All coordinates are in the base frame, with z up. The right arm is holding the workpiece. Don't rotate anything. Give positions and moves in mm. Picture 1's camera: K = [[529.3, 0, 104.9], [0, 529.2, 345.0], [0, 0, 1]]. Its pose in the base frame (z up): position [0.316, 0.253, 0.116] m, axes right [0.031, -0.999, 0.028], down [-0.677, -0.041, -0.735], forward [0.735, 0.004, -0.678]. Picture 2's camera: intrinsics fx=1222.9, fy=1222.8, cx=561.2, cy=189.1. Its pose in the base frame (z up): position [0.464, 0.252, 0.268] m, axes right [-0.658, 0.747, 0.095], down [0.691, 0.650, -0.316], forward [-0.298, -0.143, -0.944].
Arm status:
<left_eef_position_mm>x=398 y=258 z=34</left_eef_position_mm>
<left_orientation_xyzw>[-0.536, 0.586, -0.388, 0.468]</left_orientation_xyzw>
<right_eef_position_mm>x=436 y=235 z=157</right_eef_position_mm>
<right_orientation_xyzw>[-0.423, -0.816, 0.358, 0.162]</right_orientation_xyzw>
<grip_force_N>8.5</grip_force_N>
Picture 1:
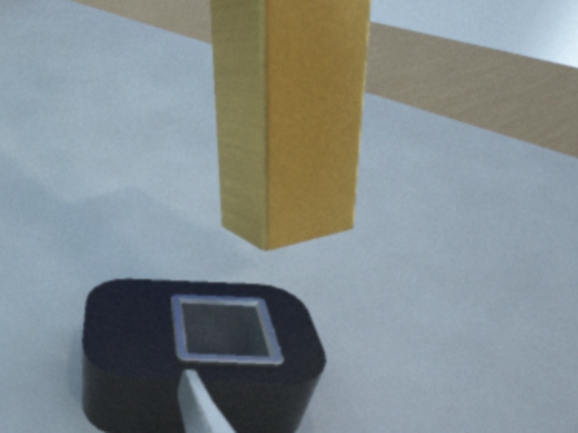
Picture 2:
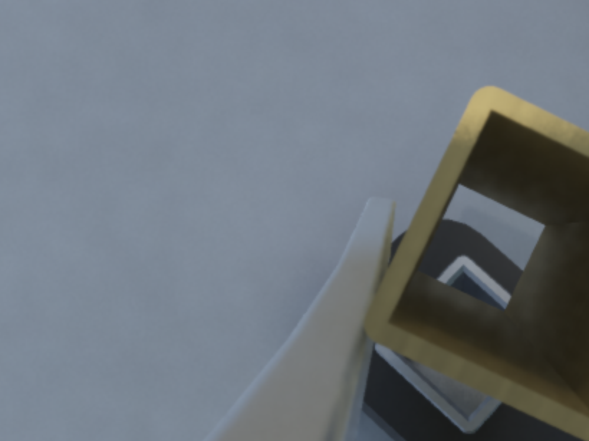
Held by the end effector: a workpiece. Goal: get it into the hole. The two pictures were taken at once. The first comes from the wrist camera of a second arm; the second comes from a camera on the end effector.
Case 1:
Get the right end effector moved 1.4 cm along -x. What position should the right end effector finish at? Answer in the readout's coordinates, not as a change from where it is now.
x=422 y=235 z=157
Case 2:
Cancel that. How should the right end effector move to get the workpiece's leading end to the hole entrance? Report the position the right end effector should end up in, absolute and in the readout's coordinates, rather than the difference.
x=444 y=240 z=122
